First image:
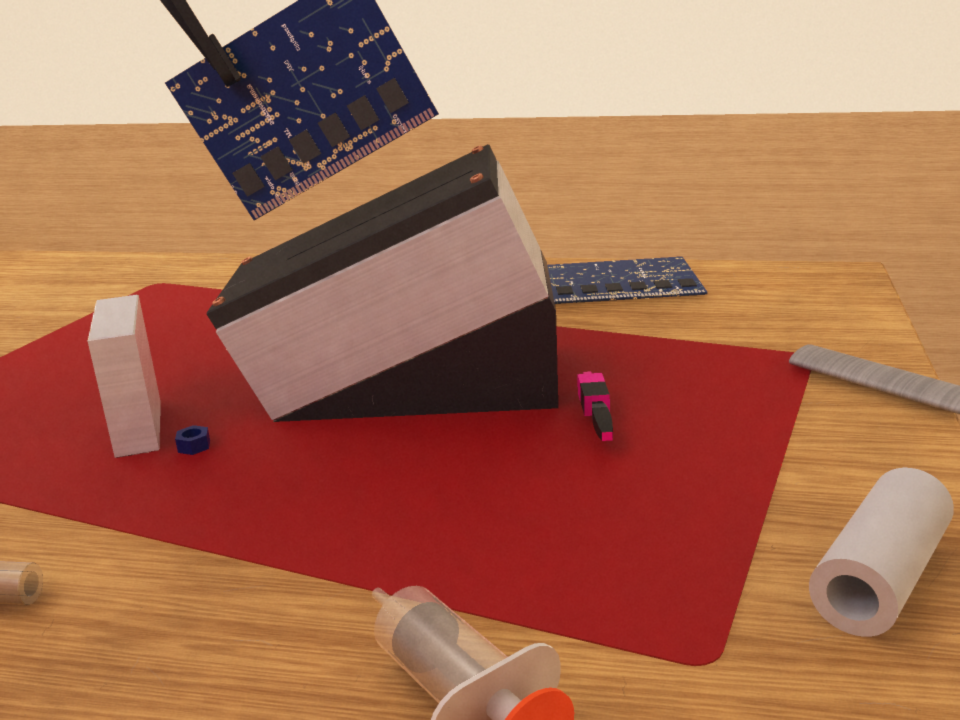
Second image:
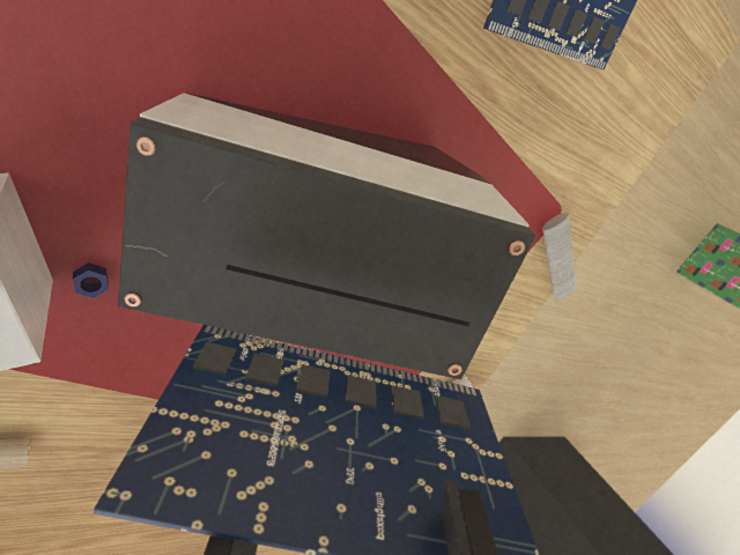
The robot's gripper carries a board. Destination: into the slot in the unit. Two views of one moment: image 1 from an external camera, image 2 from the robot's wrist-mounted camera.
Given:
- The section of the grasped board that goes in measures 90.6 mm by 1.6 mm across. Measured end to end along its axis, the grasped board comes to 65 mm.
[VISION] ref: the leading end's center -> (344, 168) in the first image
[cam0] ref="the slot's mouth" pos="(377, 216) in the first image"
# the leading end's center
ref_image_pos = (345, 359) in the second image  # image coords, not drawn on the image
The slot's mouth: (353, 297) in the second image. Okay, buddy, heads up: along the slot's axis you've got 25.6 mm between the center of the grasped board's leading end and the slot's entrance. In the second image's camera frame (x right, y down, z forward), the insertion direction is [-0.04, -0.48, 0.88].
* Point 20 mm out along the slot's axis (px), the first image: (355, 174)
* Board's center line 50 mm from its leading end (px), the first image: (278, 58)
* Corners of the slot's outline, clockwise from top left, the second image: (231, 265), (466, 321), (464, 325), (230, 270)
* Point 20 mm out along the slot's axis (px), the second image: (355, 329)
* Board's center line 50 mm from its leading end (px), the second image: (339, 492)
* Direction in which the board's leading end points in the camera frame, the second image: [0.00, -0.42, 0.91]
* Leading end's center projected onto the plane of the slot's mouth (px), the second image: (344, 314)
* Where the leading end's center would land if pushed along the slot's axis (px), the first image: (374, 222)

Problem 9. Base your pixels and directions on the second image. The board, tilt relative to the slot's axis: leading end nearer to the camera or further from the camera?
Further

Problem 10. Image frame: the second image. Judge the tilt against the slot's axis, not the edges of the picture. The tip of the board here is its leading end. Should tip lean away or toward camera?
toward

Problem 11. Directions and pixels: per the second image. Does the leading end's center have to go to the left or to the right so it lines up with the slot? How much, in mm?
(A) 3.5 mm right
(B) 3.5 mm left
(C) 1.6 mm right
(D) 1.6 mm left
A

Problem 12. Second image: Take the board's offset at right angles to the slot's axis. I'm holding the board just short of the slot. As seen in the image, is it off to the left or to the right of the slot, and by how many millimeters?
To the left, 3.5 mm

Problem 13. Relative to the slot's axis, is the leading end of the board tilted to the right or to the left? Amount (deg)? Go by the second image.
Right, 2°

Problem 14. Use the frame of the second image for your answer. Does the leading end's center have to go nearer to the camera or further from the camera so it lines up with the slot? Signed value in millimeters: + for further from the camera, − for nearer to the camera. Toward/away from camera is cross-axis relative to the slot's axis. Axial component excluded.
-7.5

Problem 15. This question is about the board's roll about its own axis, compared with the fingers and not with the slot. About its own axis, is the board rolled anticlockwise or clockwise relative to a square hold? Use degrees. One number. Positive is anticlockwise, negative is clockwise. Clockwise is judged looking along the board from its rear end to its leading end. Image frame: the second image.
-16

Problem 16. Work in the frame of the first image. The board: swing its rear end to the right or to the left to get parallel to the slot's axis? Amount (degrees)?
Right, 3°

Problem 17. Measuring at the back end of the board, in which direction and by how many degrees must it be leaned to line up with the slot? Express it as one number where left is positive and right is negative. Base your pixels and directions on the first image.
-3°

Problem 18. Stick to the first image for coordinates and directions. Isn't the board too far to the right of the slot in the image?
No

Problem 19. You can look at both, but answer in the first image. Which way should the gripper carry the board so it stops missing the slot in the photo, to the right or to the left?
It should carry it to the right.
